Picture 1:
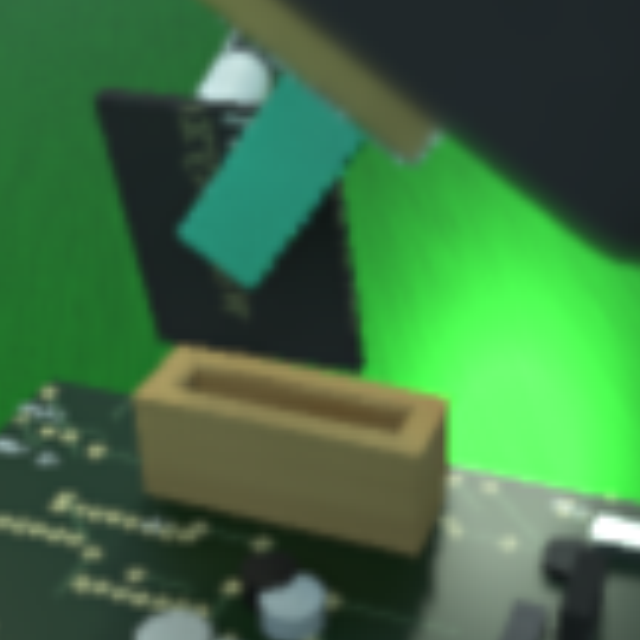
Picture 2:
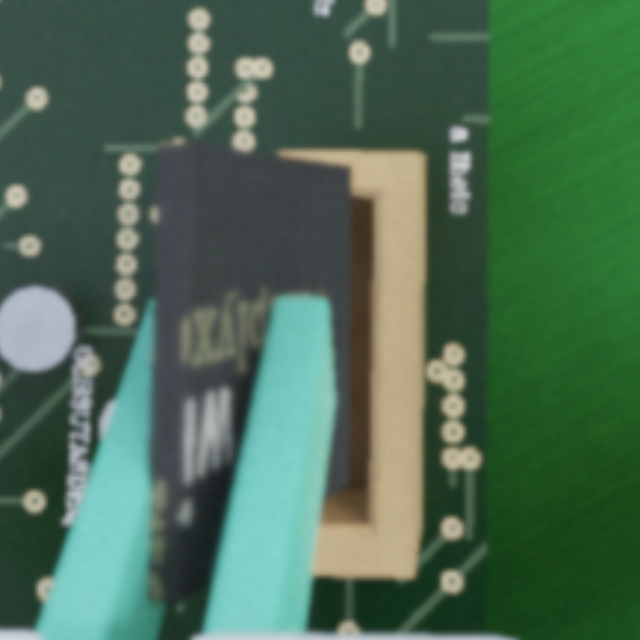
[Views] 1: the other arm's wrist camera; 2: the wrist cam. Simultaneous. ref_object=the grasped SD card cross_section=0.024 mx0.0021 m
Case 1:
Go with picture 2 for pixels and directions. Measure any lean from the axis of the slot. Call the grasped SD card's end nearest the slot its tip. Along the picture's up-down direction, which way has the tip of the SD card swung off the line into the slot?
Downward

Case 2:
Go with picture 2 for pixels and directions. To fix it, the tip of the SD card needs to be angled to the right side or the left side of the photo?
It needs to be angled to the left side.

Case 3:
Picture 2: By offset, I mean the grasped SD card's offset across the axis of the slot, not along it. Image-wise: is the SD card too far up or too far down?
Too far up
